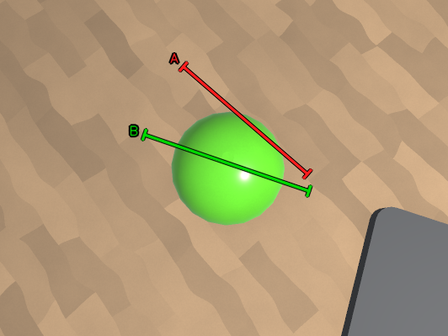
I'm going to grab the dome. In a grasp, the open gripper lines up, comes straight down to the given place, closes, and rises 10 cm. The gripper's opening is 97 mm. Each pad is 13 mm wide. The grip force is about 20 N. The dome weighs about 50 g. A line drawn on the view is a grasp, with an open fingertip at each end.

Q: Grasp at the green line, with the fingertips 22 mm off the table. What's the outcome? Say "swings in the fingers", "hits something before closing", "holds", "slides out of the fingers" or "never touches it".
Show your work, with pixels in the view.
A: Open fingertips: [144, 134] and [308, 191]
Way in: clear.
The fingers overlap it by 12 mm from their tips.
They meet a corner or a slope.
That's too steep for friction to hold.
Answer: slides out of the fingers
